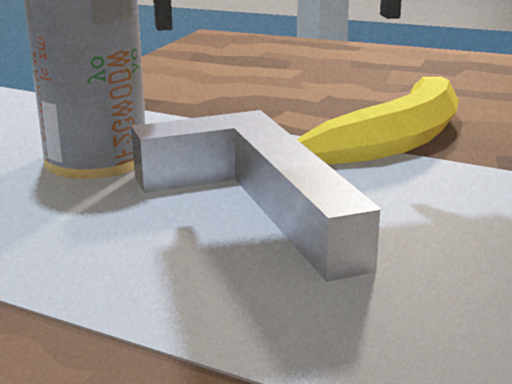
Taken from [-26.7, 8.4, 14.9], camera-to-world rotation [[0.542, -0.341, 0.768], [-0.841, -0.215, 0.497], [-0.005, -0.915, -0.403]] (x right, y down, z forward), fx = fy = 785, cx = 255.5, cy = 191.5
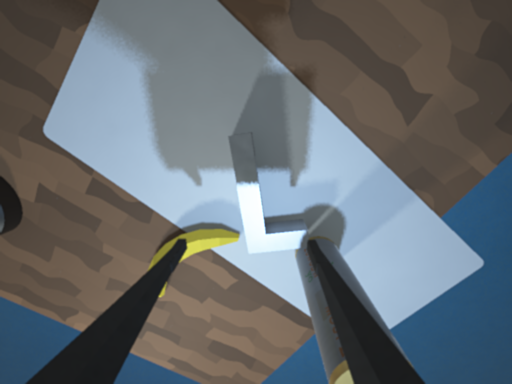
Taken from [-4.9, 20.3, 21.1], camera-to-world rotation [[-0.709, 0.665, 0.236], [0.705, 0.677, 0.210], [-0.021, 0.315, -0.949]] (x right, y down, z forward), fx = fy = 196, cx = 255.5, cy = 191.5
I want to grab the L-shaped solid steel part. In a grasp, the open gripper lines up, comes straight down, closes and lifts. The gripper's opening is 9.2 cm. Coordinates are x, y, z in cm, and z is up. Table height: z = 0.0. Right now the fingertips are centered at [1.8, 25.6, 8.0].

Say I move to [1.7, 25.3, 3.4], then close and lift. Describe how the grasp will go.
The fingers miss it, and close on air.

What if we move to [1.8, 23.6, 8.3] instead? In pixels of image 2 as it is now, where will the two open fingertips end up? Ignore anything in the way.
[164, 228] and [289, 229]
